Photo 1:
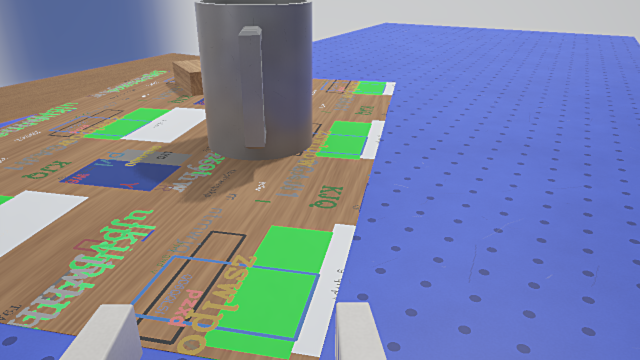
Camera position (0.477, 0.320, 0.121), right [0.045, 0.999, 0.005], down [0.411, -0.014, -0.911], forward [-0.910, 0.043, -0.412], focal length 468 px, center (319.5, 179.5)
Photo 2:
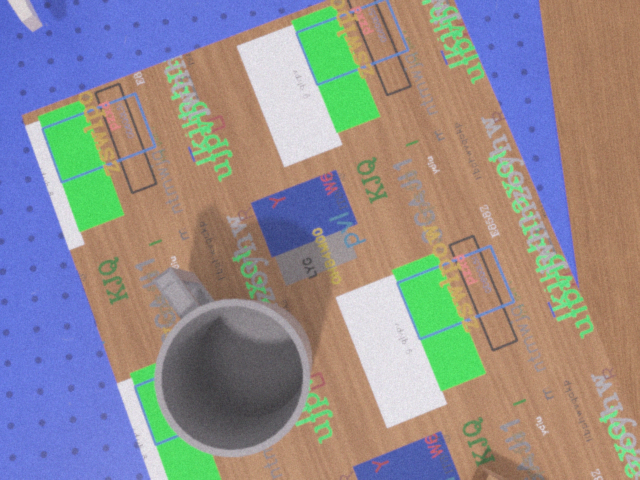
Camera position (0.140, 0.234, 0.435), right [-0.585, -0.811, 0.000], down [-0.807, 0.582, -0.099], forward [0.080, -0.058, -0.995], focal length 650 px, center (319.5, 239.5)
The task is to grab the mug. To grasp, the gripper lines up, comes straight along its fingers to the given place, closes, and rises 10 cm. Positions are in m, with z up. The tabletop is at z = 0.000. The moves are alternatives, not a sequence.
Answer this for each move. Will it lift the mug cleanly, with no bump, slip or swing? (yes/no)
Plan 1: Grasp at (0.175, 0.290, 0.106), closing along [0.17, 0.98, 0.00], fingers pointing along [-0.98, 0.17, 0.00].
no
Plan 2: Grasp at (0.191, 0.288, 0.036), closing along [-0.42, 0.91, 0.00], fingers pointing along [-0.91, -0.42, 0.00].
yes
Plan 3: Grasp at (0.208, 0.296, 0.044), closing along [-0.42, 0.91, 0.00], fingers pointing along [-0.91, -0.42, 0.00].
no
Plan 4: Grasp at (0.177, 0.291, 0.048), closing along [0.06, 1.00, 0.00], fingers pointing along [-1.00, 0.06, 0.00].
yes
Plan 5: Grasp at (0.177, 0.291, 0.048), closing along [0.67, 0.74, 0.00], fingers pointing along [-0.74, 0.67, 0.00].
no
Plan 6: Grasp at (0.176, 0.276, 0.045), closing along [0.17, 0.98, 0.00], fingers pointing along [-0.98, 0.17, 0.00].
no
